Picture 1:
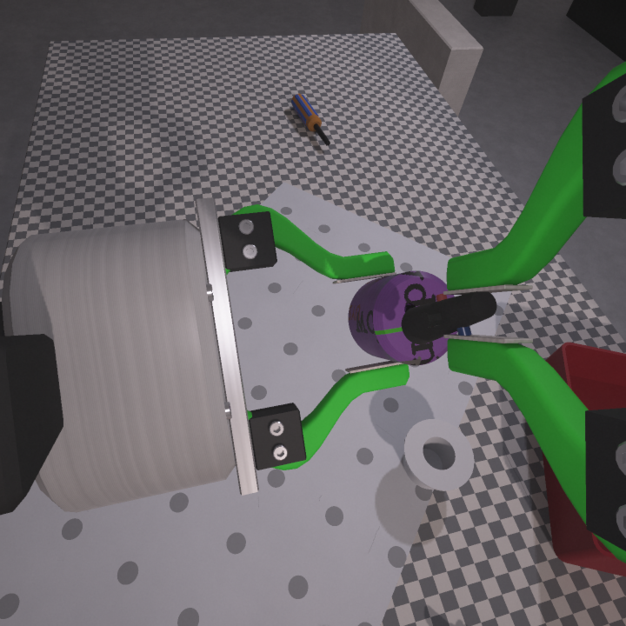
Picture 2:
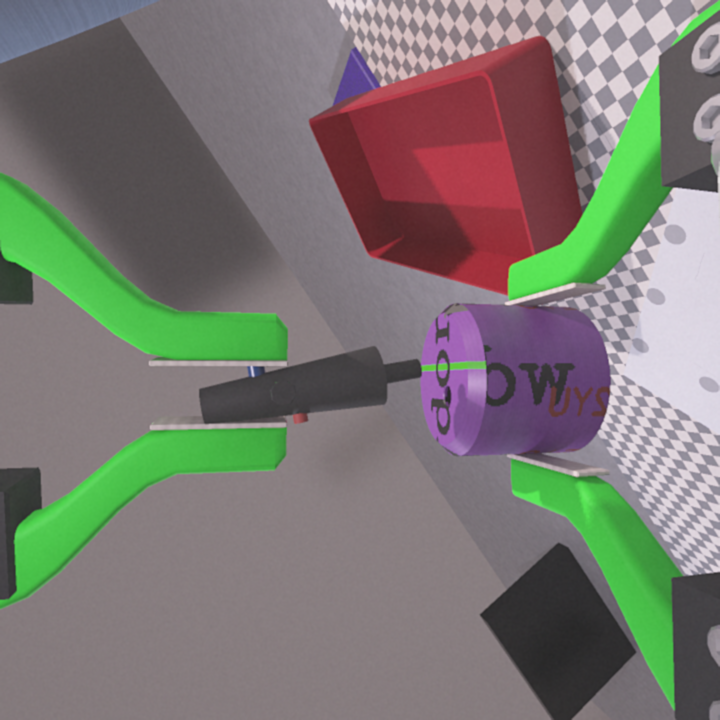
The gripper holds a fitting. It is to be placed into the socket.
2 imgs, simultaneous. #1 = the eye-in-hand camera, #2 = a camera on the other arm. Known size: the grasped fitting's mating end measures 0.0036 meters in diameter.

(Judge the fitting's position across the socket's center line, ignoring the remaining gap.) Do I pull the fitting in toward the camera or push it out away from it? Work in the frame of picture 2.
Push it out away from the camera, 6 mm.

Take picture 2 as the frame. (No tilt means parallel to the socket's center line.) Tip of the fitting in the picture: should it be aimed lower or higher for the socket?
lower

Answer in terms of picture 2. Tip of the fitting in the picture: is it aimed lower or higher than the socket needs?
higher

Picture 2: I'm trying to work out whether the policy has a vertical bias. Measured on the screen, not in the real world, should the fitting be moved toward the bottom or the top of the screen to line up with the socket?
Bottom

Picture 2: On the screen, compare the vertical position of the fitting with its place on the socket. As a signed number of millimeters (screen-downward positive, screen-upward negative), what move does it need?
+5 mm
